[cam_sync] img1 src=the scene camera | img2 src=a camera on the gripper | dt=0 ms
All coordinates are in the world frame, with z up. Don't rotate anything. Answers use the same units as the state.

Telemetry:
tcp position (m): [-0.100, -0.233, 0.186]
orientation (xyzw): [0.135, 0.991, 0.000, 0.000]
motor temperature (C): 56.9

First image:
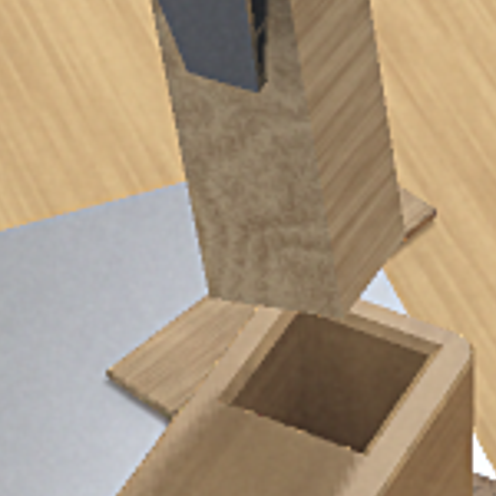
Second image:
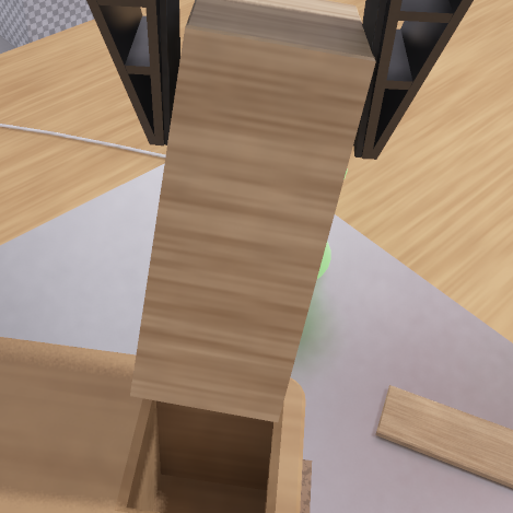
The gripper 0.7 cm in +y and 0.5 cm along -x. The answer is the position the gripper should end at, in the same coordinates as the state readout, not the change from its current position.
[-0.105, -0.226, 0.186]
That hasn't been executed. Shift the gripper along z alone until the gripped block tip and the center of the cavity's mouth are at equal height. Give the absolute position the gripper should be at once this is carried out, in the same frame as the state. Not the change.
[-0.100, -0.233, 0.159]
